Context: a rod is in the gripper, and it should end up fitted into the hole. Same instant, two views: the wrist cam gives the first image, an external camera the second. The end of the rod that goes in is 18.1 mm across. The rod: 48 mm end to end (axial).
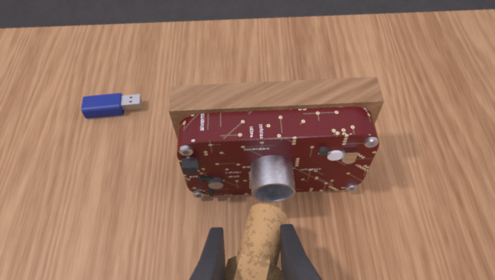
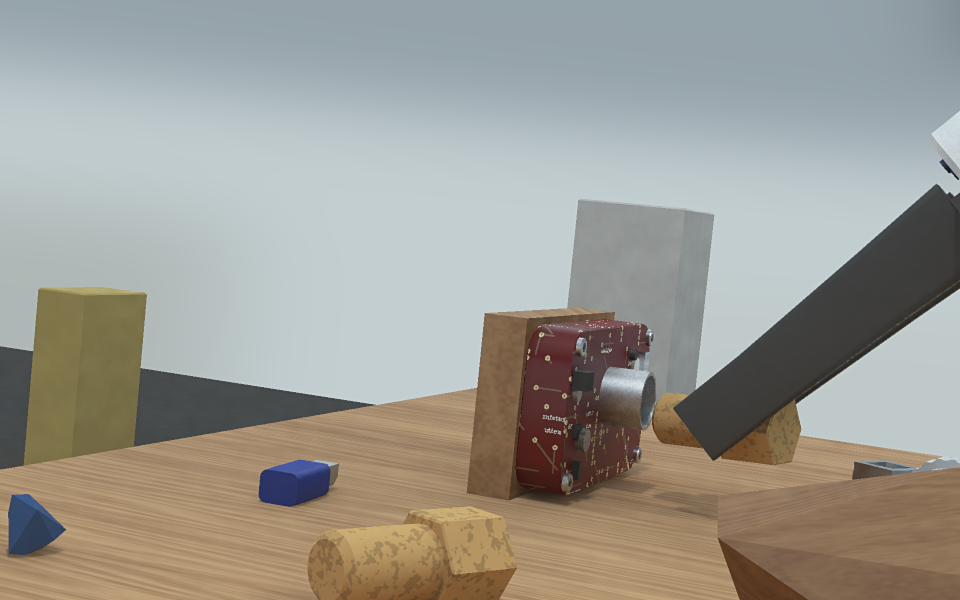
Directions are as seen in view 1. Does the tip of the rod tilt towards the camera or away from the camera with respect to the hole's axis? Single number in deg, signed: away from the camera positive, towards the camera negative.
5

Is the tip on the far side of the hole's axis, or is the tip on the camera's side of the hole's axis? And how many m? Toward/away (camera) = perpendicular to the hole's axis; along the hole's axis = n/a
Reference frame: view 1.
Far side, 0.0046 m

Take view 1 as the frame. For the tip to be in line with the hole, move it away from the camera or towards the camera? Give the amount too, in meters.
Towards, 0.0046 m

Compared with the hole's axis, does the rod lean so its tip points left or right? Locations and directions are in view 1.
Right

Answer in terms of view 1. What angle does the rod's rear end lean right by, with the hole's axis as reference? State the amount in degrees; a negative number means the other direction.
-16
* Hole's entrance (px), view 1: (273, 193)
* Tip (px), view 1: (269, 210)
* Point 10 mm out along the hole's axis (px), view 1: (275, 213)
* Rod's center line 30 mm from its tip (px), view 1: (254, 270)
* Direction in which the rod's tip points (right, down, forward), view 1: [0.25, -0.77, 0.58]
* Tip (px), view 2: (662, 417)
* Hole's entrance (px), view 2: (648, 401)
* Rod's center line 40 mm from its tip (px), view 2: (764, 429)
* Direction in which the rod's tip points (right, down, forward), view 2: [-0.78, -0.05, 0.62]
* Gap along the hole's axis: 0.0065 m
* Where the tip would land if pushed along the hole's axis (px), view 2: (645, 415)
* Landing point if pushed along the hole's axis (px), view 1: (268, 197)

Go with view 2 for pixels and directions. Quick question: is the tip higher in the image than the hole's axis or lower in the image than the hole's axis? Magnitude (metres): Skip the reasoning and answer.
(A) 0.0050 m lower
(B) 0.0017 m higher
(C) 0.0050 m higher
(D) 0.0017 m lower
A

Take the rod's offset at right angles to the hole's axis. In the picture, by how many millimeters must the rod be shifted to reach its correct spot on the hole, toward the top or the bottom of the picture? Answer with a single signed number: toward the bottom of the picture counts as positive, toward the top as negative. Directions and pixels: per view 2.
-5.0 mm
